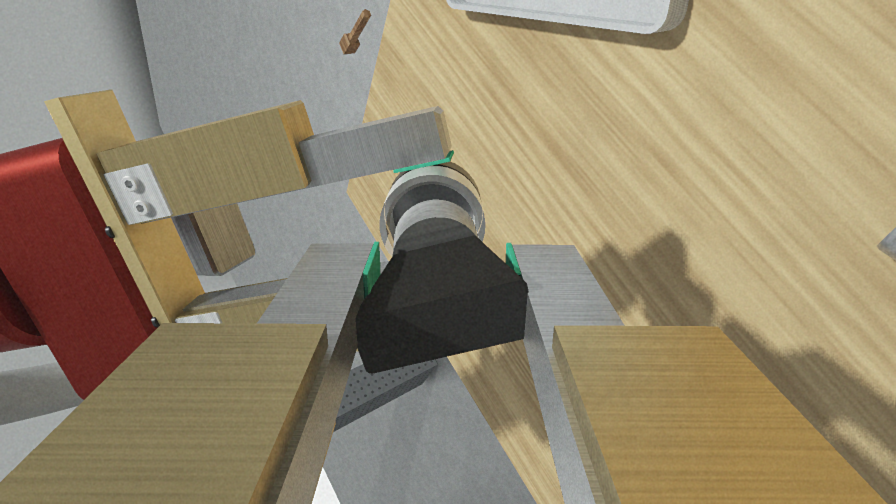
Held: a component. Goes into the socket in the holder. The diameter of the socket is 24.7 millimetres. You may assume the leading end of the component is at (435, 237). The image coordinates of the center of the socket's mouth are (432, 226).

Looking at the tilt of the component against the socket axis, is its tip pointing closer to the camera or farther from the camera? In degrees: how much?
2° closer
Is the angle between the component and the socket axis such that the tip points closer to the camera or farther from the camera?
Closer
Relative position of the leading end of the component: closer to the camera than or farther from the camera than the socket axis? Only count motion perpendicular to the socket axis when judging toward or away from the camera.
Closer
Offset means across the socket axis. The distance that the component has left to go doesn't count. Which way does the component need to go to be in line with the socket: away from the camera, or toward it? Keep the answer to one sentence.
It needs to go away from the camera.
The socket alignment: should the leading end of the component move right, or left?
Left
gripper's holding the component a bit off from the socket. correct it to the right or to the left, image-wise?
to the left
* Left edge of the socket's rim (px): (389, 223)
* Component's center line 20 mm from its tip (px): (438, 271)
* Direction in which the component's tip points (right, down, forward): [-0.05, -0.41, 0.91]
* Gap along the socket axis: 12.6 mm
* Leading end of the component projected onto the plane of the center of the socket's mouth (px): (436, 222)
